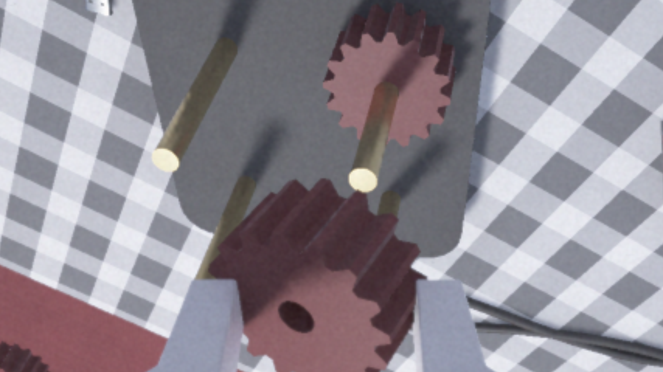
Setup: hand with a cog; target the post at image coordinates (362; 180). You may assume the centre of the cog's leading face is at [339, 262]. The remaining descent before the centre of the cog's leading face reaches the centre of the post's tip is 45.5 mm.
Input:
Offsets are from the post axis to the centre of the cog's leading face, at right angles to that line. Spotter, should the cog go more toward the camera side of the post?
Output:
No

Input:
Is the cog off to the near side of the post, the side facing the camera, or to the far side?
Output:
near

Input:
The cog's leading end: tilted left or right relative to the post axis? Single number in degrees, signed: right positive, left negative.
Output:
16.5

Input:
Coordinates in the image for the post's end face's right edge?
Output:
[376, 184]

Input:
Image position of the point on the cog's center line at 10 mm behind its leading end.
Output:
[312, 296]

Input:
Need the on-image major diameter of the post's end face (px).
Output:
28

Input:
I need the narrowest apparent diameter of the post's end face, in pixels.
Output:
22

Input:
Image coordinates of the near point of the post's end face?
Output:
[365, 169]

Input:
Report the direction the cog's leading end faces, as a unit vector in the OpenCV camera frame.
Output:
[0.43, -0.64, 0.64]

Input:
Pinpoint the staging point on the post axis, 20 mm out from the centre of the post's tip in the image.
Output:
[347, 238]

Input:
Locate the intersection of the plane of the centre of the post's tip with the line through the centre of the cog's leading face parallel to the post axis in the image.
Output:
[378, 115]
